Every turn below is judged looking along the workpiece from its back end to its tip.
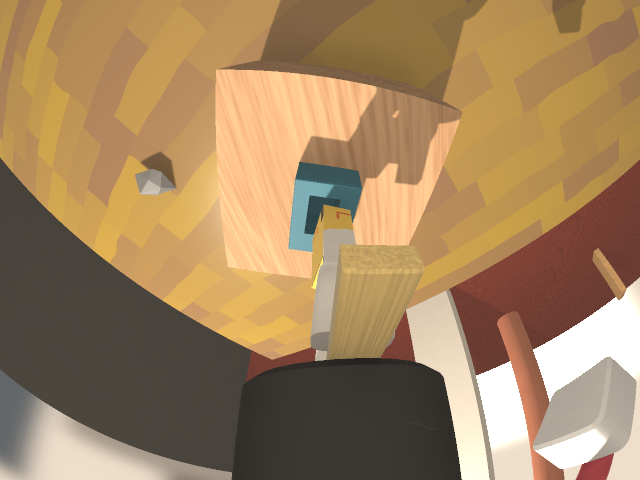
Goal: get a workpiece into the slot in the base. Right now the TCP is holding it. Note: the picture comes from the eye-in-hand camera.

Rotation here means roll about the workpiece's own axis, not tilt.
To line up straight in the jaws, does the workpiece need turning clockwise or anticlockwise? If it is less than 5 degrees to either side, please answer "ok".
anticlockwise
